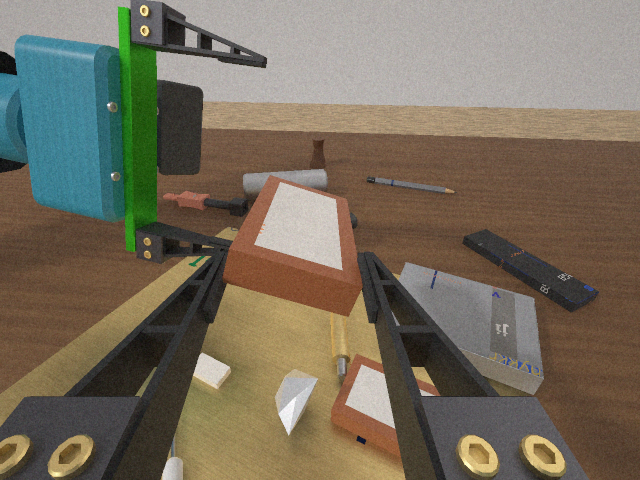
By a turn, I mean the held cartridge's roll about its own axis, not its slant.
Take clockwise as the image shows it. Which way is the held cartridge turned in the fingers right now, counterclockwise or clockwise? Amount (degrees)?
17 degrees clockwise
